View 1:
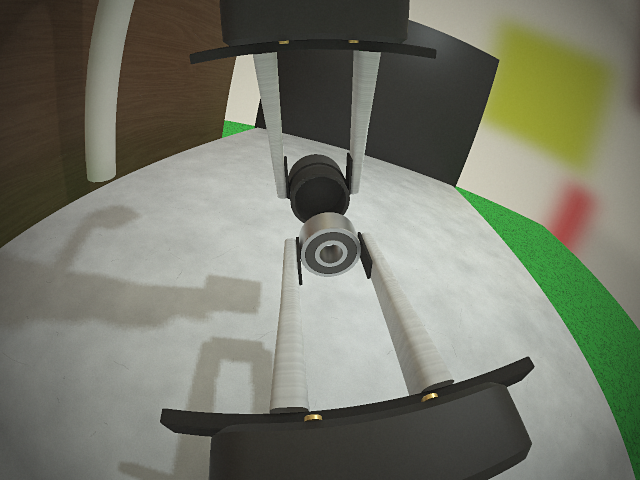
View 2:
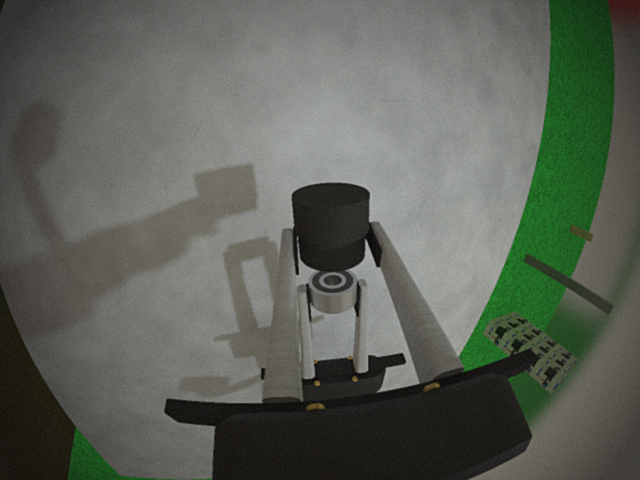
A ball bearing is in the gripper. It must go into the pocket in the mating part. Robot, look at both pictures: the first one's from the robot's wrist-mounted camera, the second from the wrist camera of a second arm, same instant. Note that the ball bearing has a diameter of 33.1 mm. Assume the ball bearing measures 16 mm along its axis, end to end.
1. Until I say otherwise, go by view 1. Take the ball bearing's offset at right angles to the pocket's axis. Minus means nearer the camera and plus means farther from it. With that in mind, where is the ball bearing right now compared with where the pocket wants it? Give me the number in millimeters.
+10 mm

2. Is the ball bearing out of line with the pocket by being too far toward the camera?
No

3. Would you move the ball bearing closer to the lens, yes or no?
Yes
